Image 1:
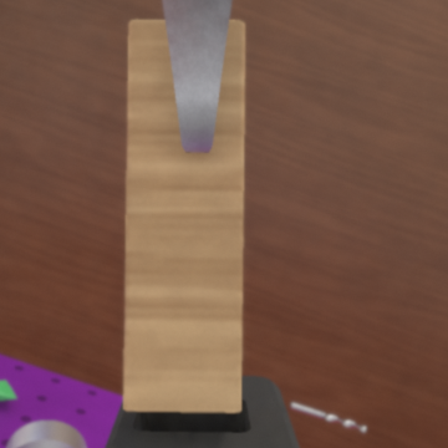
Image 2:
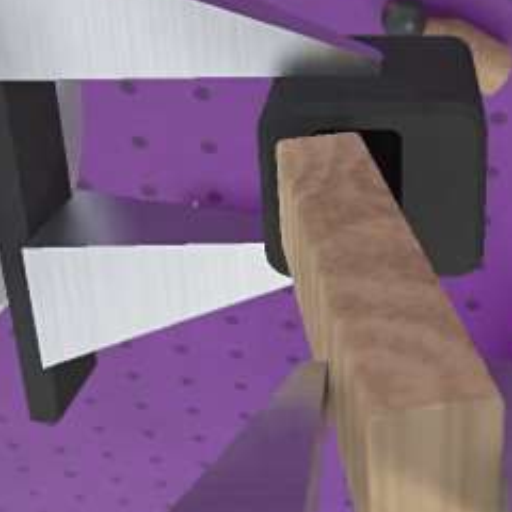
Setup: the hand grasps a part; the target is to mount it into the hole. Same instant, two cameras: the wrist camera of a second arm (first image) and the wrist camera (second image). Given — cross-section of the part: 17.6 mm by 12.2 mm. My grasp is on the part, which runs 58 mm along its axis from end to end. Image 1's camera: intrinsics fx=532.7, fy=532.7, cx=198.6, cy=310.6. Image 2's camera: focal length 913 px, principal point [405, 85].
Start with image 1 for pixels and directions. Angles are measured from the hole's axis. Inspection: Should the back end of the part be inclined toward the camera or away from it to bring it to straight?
The back end should be inclined 14.9° toward the camera.
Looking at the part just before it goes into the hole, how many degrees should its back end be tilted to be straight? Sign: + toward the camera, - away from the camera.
+14.9°
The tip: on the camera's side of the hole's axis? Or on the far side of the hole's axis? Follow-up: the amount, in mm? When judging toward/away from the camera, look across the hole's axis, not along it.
Camera's side, 5 mm
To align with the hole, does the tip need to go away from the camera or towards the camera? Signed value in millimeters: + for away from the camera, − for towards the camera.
5
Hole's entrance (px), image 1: [192, 413]
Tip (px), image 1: [183, 405]
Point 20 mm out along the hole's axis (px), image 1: [193, 298]
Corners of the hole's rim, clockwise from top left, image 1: [141, 396], [245, 398], [251, 433], [131, 431]
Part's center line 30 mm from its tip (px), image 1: [185, 216]
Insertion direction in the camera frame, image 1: [-0.01, 0.97, 0.25]
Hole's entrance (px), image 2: [356, 186]
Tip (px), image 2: [320, 190]
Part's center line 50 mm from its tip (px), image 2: [412, 423]
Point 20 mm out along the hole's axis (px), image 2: [349, 258]
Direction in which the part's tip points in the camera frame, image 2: [-0.26, -0.34, 0.90]
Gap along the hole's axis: 4 mm
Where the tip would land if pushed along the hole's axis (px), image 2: [322, 179]
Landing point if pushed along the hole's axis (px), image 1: [183, 427]
